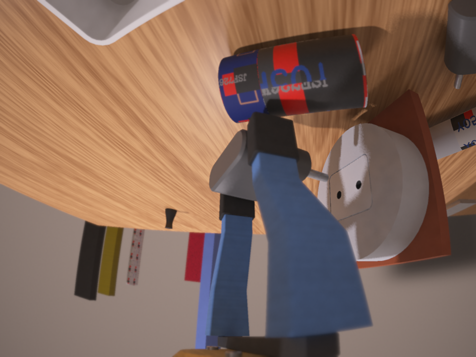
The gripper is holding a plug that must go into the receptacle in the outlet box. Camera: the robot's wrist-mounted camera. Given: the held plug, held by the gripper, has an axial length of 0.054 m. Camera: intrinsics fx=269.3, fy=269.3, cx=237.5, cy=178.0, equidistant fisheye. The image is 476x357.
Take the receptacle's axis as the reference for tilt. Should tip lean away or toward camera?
toward

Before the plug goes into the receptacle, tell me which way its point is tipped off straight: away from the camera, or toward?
Away

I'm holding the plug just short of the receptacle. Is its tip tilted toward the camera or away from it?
Away from the camera.

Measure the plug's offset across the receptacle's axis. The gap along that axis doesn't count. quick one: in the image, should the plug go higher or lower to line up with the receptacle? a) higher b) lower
a

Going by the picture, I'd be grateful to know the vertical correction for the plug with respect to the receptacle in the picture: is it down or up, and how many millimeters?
Up, 2 mm

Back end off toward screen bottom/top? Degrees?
Toward screen top, 5°

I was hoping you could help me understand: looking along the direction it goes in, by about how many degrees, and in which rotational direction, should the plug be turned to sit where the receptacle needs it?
12° clockwise
